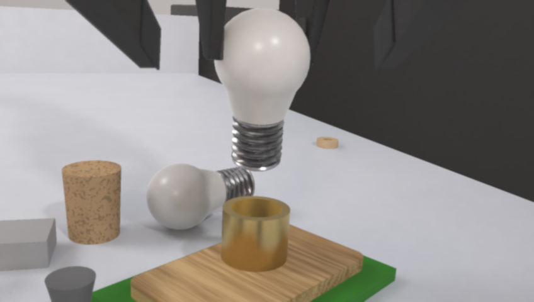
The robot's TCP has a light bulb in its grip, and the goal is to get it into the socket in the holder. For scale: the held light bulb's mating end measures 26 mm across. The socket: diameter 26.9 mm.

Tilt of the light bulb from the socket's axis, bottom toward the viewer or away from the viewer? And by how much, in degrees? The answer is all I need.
13° away
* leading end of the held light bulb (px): [256, 159]
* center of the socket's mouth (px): [256, 207]
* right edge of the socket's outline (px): [281, 208]
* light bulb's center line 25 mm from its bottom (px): [258, 115]
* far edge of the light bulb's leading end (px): [256, 149]
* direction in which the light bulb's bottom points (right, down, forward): [-0.06, 0.88, 0.48]
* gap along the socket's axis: 26.4 mm
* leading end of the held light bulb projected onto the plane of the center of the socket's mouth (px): [253, 208]
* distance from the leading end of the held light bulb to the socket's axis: 1.7 mm
